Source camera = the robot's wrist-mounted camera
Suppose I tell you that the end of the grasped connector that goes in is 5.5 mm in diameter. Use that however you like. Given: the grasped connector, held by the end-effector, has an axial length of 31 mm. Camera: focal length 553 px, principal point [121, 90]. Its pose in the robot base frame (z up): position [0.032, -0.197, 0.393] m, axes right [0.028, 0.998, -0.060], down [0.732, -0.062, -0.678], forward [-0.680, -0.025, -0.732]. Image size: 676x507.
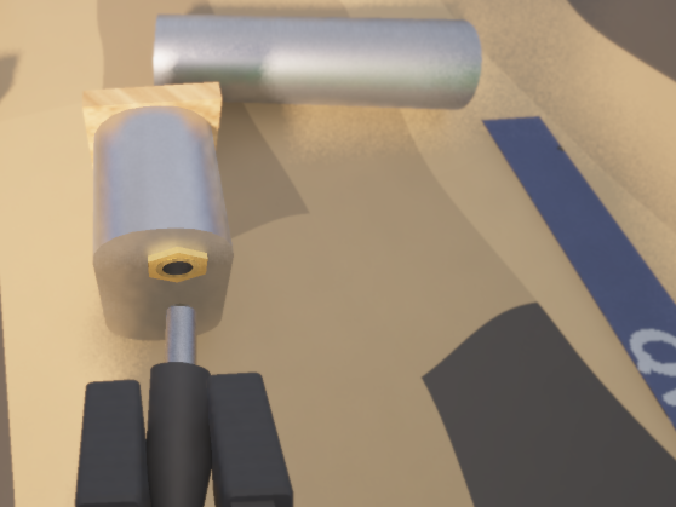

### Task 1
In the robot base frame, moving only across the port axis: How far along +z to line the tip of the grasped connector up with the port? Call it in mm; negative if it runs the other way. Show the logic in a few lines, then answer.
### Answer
Move right ≈ 0.0 mm, along [0.00, 1.00, 0.06]
Move farther from the camera ≈ 0.2 mm, along [0.00, 0.06, -1.00]
z: 0.0 × 0.06 + 0.2 × -1.0 = -0.2 mm
=> -0.2
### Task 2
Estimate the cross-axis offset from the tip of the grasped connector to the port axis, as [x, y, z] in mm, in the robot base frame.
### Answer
[0.0, 0.0, -0.2]
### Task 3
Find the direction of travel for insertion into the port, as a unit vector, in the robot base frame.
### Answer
[-1.00, 0.00, 0.00]
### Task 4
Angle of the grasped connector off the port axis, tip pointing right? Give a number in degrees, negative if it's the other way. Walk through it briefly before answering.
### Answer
Tip at [181, 308]
20 mm back along its center line: [178, 434]
If it were straight, that would be at [194, 435]
The difference has a component of 15.7 px left
At about 6.43 px/mm, that's 15.7 / 6.43 = 2.4 mm
Its tail end leans asin(2.4 / 20) = 7° that way, so its tip points right
=> 7
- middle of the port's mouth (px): [177, 268]
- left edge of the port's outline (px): [162, 269]
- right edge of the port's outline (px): [193, 267]
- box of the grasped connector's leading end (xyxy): [171, 303, 192, 312]
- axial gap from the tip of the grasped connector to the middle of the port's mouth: 7.7 mm
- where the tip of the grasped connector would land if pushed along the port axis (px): [177, 267]
